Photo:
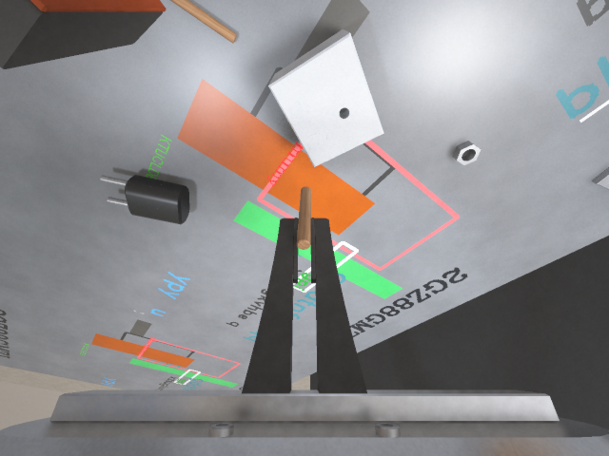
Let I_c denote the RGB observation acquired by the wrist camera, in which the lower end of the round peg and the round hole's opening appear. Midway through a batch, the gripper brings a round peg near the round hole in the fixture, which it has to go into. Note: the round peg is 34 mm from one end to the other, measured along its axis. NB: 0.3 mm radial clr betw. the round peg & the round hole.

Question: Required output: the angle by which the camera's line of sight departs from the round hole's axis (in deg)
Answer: 17.7°
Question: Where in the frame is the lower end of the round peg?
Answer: (306,190)
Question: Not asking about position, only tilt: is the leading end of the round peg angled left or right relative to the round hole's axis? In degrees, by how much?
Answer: right, 1.0°
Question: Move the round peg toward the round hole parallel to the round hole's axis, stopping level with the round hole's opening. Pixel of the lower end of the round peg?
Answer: (306,151)
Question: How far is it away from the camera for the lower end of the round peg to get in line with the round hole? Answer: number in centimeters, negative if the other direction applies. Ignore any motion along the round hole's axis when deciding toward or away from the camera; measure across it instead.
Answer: -1.6
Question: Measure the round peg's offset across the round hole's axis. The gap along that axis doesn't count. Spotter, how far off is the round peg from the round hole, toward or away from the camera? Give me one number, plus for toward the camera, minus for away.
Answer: -16 mm
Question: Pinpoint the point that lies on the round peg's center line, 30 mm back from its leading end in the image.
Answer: (303,238)
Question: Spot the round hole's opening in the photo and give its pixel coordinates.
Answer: (344,113)
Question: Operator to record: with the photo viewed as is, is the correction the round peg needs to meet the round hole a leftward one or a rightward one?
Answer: Rightward
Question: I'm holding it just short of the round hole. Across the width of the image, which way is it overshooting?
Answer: To the left.
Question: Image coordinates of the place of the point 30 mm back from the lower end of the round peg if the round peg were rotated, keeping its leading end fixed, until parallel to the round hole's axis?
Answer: (305,238)
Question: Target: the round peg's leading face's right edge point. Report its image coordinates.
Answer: (311,189)
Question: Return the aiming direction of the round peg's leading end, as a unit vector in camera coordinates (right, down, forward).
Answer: [0.03, -0.66, 0.75]
